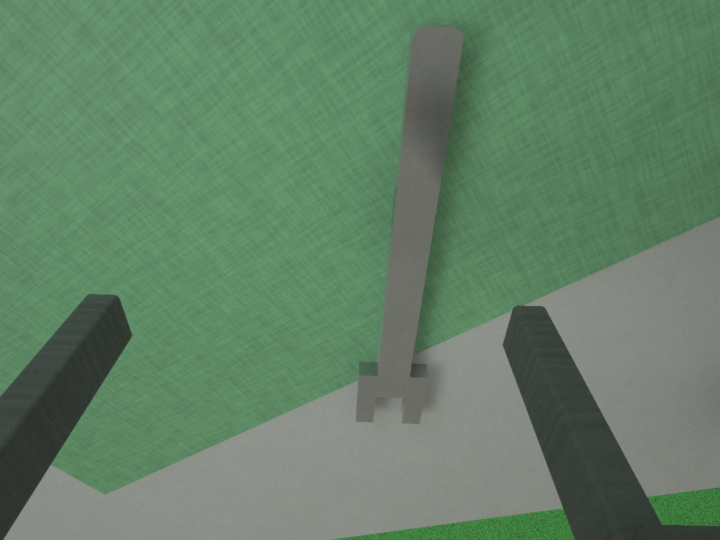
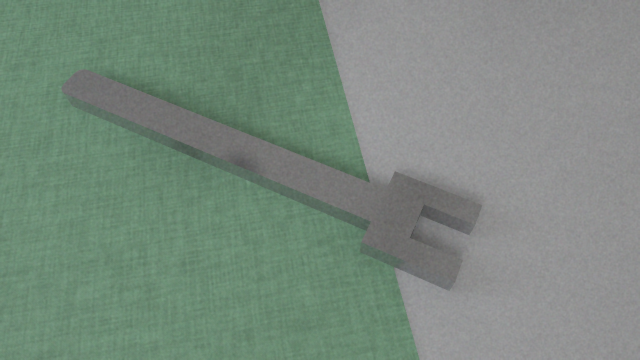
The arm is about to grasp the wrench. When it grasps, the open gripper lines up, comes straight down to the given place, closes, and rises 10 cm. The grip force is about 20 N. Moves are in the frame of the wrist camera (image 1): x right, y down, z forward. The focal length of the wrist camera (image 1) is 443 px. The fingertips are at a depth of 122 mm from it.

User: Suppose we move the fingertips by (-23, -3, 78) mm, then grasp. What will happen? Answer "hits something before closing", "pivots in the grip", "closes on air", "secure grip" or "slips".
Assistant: hits something before closing

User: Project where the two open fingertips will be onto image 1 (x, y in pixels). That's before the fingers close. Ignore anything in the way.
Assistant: (166, 291) and (399, 297)

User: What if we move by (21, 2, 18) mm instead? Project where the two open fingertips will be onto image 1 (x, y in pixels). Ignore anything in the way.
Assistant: (222, 318) and (555, 326)

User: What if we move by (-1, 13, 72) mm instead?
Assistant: (211, 330) and (451, 336)

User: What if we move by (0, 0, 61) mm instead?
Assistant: (204, 301) and (458, 307)

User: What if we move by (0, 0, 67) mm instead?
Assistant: (209, 300) and (455, 306)

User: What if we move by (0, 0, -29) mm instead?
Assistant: (52, 331) and (553, 344)

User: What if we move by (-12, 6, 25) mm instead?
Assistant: (131, 326) and (447, 334)
